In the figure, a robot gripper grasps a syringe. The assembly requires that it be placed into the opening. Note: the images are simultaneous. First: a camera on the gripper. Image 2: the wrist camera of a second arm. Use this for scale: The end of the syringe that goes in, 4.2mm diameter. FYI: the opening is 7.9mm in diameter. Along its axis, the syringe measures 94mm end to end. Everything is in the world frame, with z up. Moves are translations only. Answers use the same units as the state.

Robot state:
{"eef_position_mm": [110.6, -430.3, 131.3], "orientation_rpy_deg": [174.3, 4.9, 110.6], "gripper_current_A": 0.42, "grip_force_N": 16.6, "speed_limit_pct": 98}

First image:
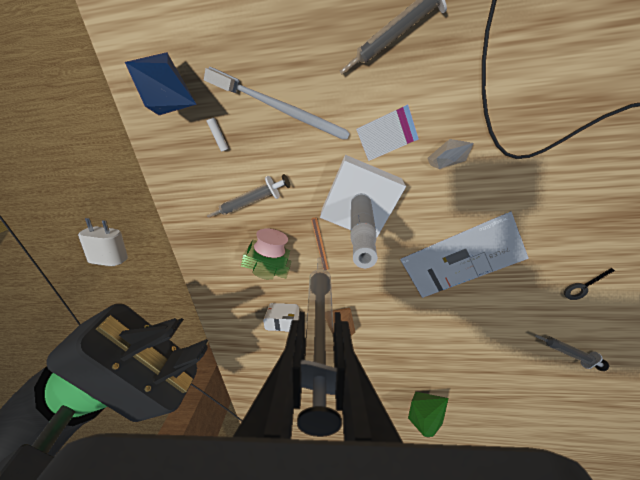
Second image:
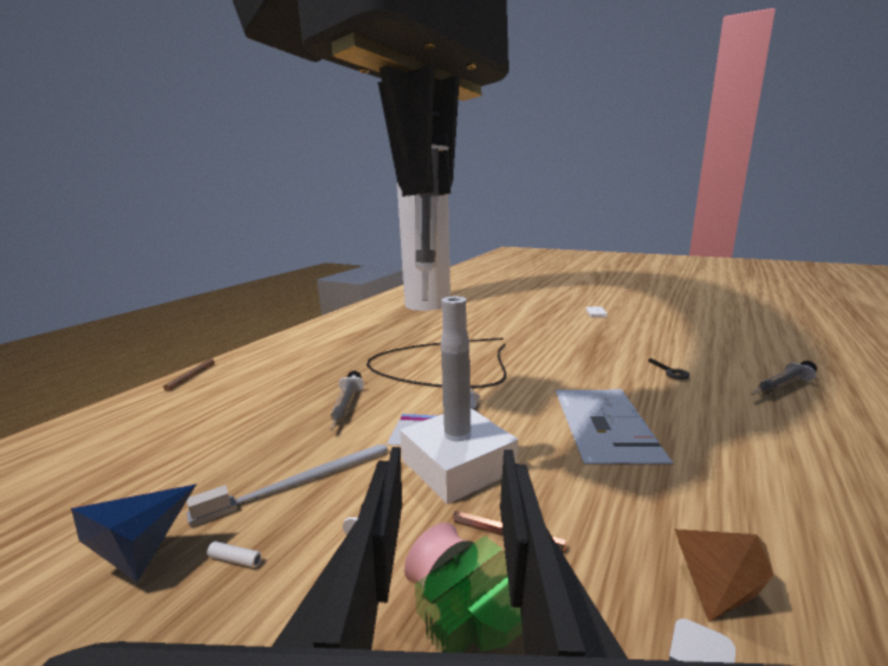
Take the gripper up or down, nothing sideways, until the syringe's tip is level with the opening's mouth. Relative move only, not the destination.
[0.0, 0.0, -5.6]

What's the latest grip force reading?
16.6 N
